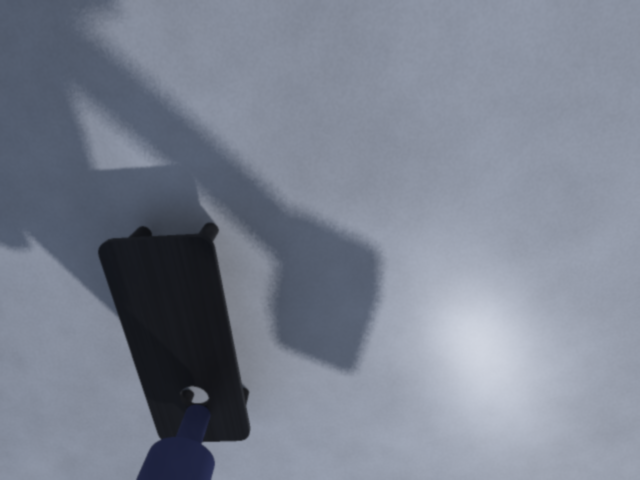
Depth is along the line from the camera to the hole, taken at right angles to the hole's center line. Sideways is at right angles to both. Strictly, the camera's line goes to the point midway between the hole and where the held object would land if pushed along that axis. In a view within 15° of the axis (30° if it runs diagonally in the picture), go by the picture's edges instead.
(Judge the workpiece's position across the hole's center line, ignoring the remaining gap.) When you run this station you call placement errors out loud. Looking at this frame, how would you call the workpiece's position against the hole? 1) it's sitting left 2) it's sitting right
2

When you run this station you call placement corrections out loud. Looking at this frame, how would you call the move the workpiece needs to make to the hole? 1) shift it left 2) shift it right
1

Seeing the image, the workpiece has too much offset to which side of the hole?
The right

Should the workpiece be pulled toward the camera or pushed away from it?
pulled
